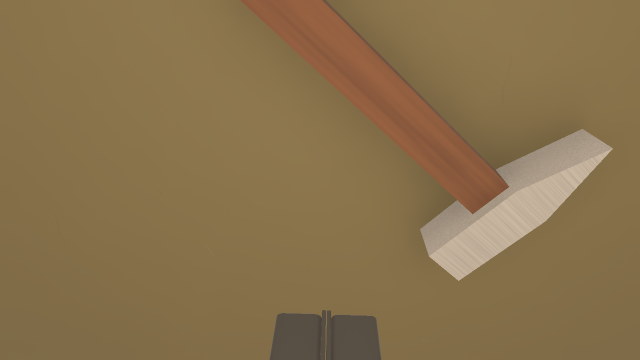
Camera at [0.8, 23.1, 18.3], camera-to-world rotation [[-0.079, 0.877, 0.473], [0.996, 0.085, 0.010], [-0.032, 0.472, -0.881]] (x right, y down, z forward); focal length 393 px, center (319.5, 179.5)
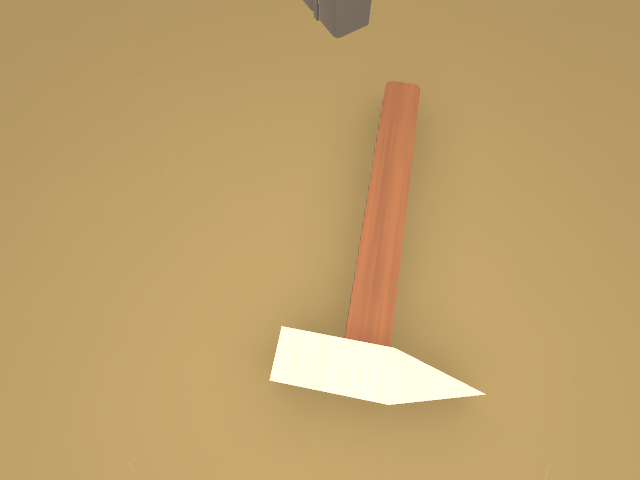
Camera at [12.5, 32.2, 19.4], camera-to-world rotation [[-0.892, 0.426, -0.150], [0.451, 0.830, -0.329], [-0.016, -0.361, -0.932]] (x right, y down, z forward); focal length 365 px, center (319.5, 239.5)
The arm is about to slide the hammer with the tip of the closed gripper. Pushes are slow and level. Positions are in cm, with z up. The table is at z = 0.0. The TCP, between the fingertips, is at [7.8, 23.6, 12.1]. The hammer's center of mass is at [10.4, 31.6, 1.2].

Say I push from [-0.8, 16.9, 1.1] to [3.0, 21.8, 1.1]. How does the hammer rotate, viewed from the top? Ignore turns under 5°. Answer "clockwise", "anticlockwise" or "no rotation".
no rotation

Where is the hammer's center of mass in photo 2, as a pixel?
[359, 349]
